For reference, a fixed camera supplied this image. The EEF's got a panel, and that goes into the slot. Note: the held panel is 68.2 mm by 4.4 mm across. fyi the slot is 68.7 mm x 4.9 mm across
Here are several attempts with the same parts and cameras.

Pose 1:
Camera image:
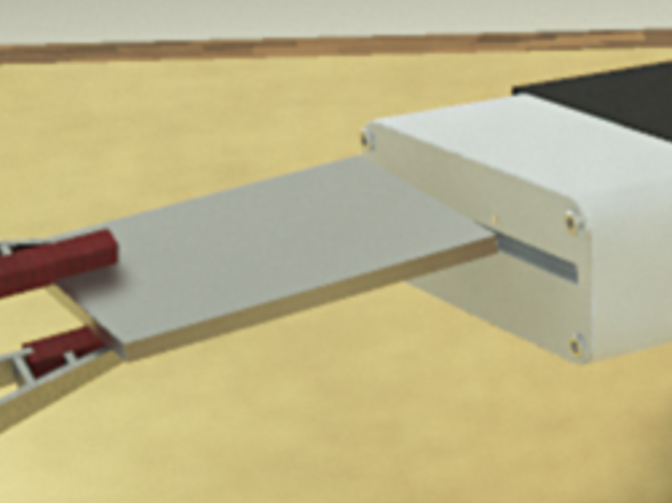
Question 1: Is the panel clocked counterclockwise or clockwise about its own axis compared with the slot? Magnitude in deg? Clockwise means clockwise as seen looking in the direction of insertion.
3° clockwise
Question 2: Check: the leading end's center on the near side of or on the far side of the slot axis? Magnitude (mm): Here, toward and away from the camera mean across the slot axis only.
5 mm to the near side
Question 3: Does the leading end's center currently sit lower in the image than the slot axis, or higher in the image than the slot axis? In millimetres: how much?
12 mm higher

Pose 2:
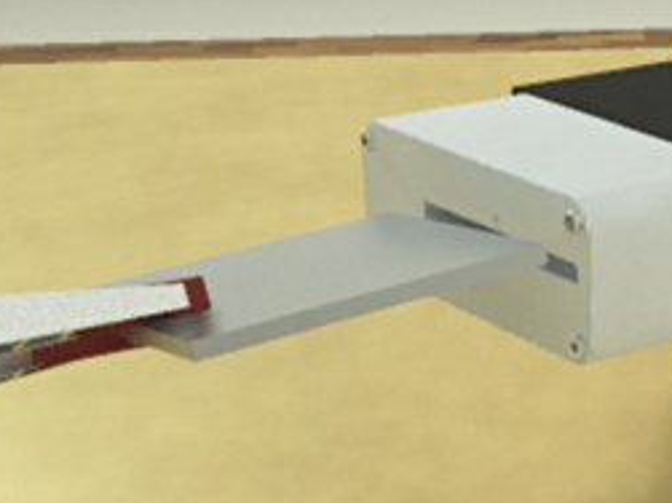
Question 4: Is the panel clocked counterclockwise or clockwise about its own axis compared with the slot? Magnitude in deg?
6° counterclockwise
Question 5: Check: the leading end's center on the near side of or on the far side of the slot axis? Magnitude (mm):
8 mm to the near side
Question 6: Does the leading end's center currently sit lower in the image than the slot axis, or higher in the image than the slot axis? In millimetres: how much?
3 mm higher

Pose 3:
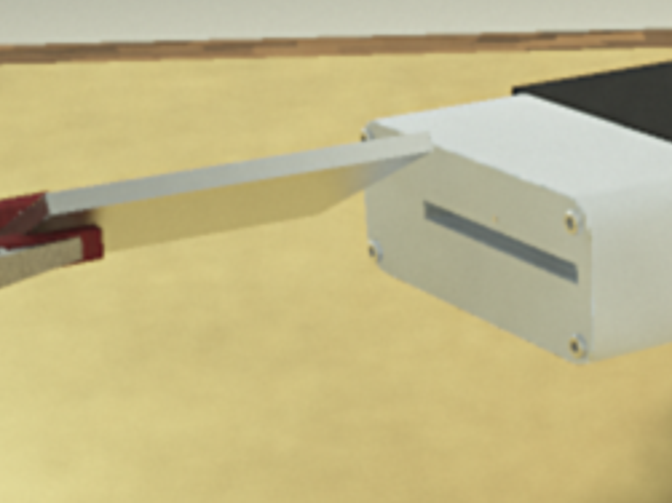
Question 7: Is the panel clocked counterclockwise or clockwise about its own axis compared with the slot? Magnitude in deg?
25° counterclockwise
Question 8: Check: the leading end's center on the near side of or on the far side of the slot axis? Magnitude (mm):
3 mm to the far side
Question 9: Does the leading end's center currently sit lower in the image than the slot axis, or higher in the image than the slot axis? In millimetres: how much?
21 mm higher

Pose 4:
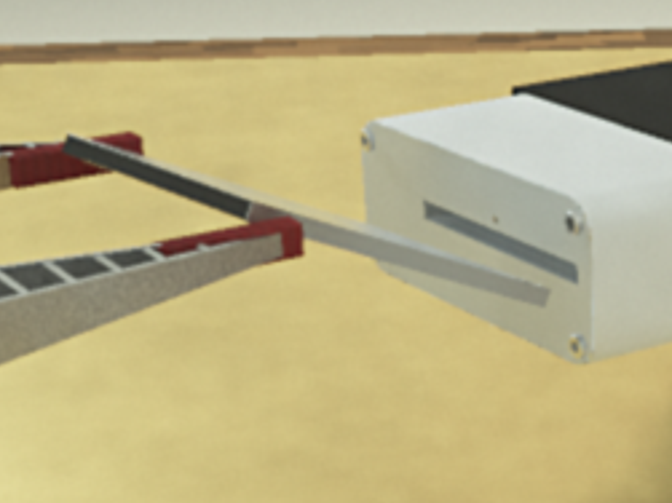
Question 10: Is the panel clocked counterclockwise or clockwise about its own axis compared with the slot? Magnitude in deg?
0°
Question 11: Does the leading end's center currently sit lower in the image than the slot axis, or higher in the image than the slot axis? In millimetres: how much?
3 mm lower

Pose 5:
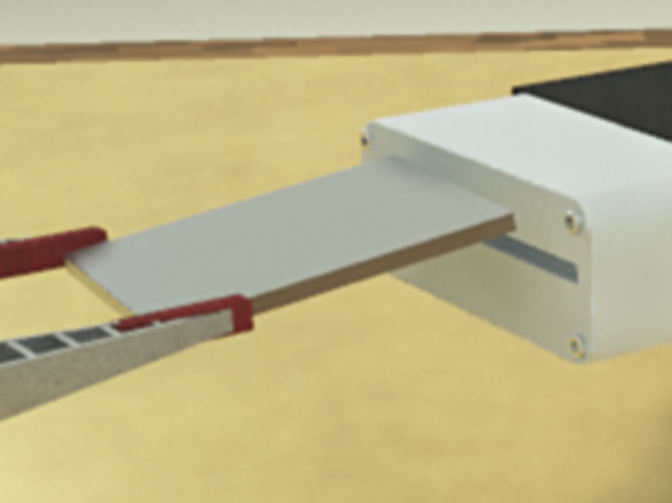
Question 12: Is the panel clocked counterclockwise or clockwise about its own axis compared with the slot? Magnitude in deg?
2° counterclockwise
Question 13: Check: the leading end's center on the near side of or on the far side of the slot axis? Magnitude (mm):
8 mm to the far side
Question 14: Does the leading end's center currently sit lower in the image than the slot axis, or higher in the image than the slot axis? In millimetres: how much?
14 mm higher
